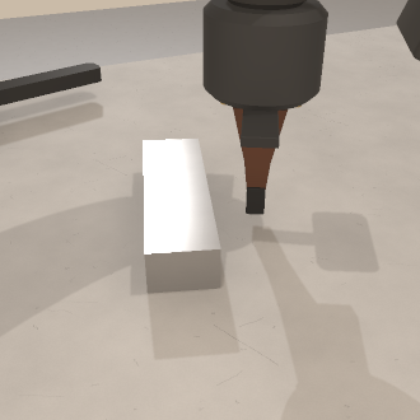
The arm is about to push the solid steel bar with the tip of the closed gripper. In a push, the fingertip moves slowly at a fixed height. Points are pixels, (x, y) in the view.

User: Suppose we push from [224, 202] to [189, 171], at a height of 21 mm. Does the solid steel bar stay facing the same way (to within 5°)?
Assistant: No
